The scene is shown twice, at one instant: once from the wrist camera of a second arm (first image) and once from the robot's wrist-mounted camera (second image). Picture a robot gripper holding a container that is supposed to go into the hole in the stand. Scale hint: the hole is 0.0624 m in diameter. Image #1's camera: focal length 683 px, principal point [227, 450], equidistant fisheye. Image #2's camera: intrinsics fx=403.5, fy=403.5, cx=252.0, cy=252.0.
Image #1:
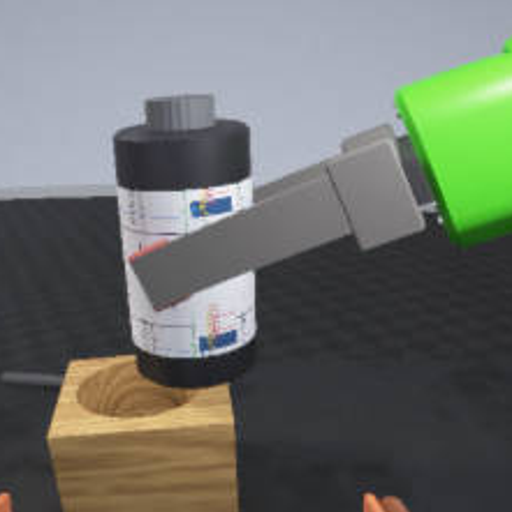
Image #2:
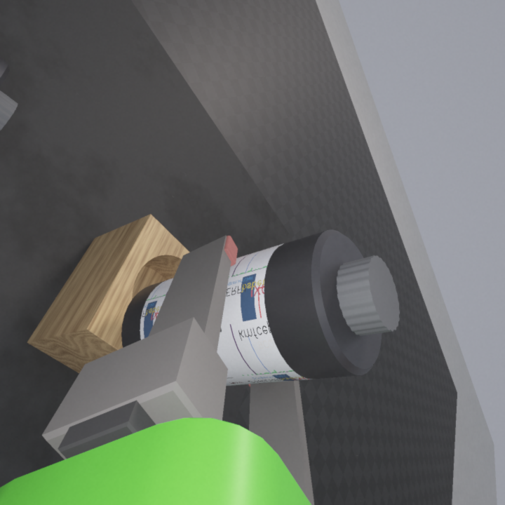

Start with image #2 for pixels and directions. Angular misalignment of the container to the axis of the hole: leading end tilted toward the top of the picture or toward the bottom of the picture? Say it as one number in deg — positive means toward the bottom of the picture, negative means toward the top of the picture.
1

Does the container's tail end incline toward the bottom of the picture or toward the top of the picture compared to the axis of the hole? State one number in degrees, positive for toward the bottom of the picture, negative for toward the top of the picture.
-1

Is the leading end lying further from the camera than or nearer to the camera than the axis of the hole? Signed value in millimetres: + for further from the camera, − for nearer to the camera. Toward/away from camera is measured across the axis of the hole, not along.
-25

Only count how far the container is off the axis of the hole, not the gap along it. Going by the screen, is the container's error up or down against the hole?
The error is down on the screen.

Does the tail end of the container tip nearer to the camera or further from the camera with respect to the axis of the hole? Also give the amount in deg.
1° nearer

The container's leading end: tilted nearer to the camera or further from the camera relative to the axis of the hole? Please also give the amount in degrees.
1° further
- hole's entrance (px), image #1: [139, 386]
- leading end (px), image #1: [196, 362]
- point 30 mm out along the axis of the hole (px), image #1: [132, 328]
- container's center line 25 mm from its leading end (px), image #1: [192, 312]
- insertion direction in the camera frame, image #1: [0.05, 0.84, 0.54]
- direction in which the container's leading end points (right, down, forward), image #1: [0.04, 0.83, 0.56]
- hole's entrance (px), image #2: [174, 305]
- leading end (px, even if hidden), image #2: [164, 335]
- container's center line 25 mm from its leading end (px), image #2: [197, 329]
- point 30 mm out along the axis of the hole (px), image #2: [211, 296]
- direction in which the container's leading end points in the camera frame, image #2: [-0.78, 0.25, 0.57]
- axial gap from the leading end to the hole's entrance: 14 mm
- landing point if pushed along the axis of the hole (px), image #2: [146, 338]
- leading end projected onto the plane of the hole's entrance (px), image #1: [198, 389]

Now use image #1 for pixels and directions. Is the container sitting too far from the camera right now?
No

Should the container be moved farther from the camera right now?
Yes

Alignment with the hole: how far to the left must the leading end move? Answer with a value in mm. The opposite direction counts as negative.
28

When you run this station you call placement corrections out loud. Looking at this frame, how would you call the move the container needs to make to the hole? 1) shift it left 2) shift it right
1
